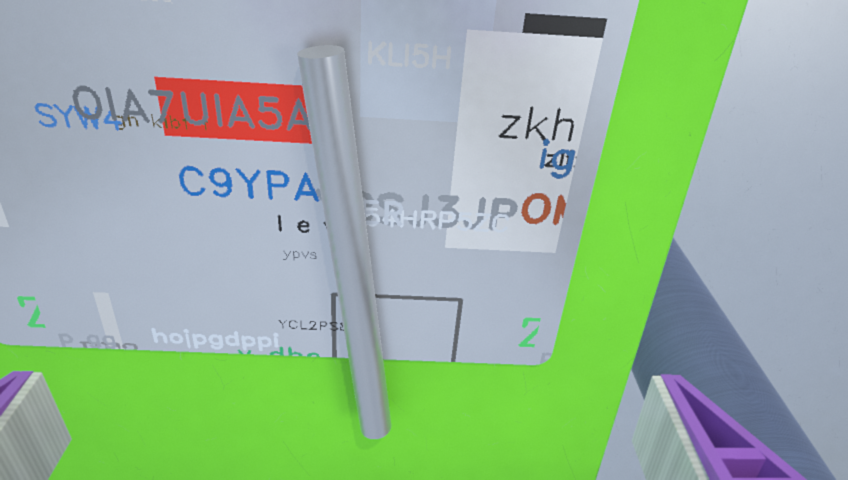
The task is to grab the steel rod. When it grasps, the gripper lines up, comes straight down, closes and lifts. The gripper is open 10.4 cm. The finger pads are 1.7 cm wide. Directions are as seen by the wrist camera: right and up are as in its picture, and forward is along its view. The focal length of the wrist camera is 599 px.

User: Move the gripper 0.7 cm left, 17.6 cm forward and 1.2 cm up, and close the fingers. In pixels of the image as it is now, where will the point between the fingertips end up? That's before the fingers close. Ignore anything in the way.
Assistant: (381, 278)

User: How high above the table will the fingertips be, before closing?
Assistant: 0.5 cm

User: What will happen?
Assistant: It's held firmly, and lifts cleanly.

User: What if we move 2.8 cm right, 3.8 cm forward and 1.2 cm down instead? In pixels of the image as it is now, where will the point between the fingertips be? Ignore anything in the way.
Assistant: (485, 411)

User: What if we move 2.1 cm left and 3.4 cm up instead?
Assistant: (233, 217)

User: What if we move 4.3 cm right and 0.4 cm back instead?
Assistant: (597, 414)
